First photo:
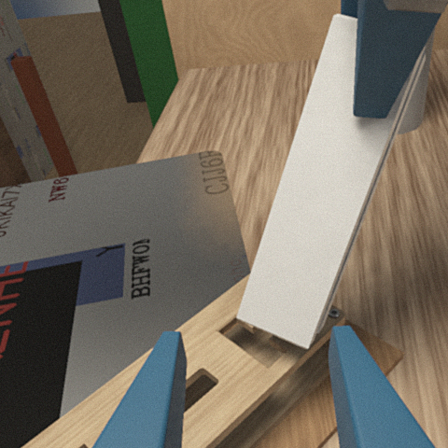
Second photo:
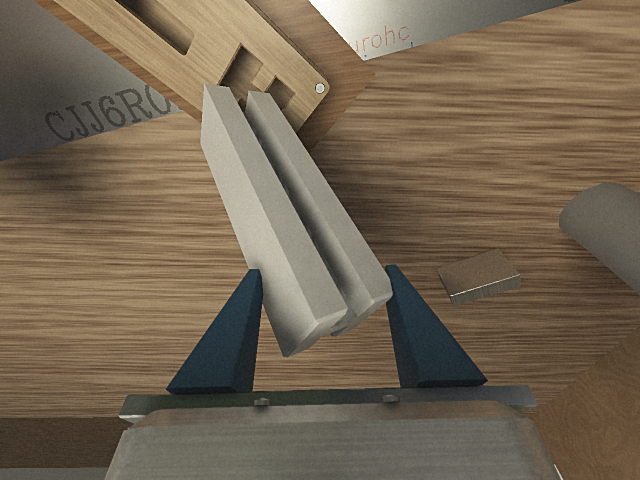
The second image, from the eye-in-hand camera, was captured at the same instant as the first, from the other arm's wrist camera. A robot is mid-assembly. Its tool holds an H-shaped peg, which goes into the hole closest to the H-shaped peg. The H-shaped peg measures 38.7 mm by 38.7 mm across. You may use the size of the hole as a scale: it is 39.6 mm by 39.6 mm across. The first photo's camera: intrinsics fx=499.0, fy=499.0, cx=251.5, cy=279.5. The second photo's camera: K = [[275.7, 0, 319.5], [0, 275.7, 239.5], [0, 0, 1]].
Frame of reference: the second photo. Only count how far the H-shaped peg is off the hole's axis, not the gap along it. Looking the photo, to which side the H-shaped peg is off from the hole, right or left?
Left

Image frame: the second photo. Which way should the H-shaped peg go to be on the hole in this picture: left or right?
right

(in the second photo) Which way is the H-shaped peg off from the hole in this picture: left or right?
left

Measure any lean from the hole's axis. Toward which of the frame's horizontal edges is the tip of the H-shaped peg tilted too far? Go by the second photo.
Toward the top edge

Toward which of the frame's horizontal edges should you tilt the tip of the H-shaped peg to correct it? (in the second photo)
Toward the bottom edge

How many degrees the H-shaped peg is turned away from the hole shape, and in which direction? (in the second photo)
22.4° counterclockwise

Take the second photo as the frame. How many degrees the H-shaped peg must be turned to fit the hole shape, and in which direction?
22.4° clockwise

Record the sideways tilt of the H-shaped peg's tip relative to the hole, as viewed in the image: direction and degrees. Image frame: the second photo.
Left, 25.2°

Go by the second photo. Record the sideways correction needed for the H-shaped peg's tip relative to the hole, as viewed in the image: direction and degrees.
Right, 25.2°

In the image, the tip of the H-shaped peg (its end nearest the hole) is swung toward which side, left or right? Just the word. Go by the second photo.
left

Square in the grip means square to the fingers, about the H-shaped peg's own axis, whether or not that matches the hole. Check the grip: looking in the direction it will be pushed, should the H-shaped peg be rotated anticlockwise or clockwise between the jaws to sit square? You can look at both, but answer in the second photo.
It should be rotated anticlockwise between the jaws.

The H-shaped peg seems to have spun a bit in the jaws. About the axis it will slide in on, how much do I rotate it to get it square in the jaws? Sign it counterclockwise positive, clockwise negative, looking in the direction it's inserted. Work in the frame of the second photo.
25.3°

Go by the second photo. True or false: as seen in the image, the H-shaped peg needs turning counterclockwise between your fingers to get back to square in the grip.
True

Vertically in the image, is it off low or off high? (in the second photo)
Low

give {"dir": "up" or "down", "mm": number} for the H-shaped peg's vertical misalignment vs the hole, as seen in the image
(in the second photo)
{"dir": "down", "mm": 9.4}

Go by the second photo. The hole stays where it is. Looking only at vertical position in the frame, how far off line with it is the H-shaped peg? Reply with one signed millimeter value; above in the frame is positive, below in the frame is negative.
-9.4 mm
